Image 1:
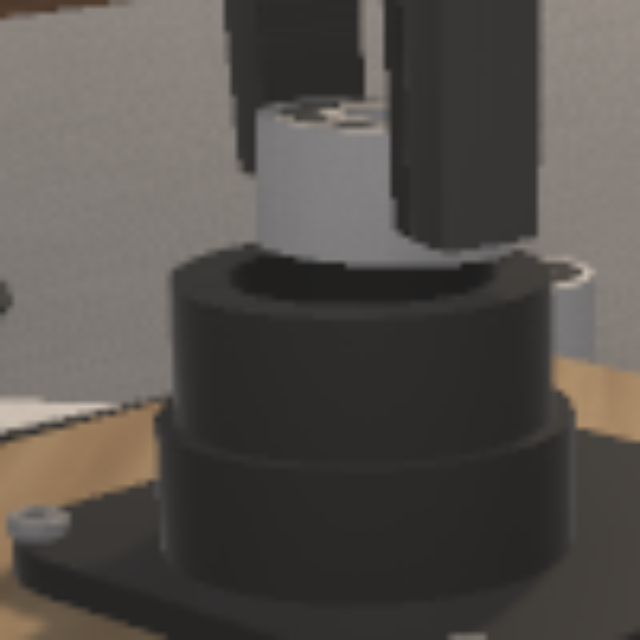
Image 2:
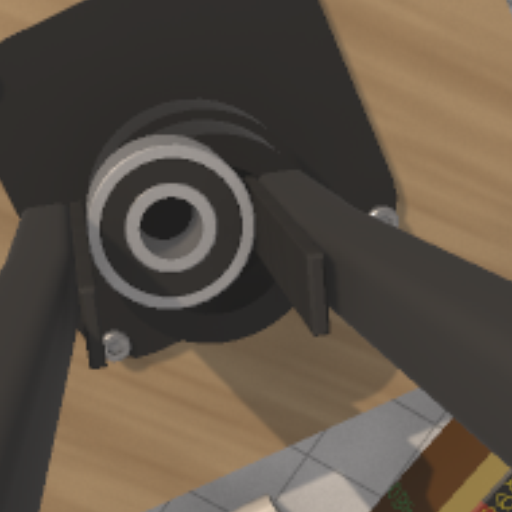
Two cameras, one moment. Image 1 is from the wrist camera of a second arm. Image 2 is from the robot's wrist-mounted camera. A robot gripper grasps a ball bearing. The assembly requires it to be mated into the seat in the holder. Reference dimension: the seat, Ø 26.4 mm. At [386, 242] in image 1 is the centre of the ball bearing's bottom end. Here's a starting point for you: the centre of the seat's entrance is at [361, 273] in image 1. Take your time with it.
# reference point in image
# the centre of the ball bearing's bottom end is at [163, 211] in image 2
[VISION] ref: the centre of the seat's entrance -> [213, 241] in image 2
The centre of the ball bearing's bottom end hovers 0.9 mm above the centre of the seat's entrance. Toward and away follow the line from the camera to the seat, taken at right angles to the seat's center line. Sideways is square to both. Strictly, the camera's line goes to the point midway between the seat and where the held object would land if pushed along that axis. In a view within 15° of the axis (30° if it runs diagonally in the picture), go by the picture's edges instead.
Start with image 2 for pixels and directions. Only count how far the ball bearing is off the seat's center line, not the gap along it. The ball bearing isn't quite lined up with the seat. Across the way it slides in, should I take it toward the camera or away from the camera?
away

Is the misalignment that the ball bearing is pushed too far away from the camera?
No

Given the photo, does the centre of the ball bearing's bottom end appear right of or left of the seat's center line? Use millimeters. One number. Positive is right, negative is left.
-5.1

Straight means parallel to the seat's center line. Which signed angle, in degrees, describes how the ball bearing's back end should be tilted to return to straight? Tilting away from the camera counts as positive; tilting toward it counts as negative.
+3°

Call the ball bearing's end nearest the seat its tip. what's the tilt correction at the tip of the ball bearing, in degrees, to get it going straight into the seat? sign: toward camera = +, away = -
+3°
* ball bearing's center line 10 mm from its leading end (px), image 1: [387, 142]
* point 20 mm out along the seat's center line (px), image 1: [356, 65]
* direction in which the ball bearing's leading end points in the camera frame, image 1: [-0.04, 0.95, 0.30]
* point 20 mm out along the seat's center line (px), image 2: [236, 280]
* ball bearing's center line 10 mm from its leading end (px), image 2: [169, 224]
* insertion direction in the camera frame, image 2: [-0.04, -0.21, 0.98]
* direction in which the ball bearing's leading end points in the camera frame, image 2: [-0.02, -0.16, 0.99]
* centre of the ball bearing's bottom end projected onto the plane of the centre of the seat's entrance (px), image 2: [163, 209]
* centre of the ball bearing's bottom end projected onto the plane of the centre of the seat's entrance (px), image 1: [386, 251]

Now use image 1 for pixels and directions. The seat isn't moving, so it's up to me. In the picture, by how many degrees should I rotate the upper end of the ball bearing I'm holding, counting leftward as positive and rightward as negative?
2°
